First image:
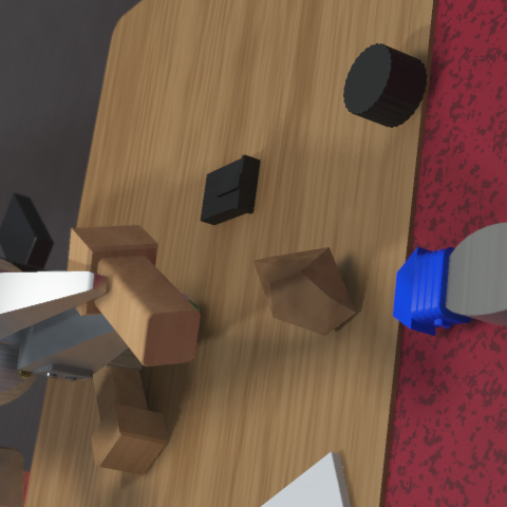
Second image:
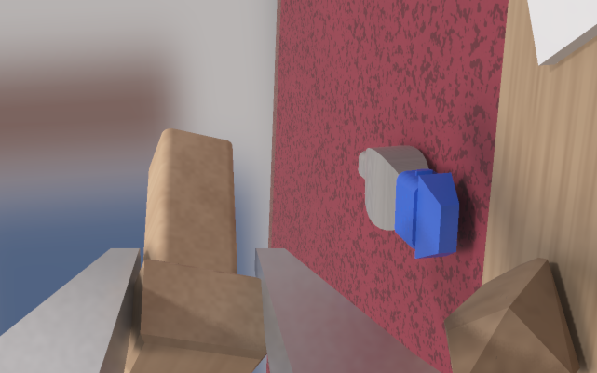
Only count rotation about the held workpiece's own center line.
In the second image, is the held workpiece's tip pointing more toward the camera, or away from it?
Away
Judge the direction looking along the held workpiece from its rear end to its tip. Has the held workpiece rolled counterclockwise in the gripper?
No
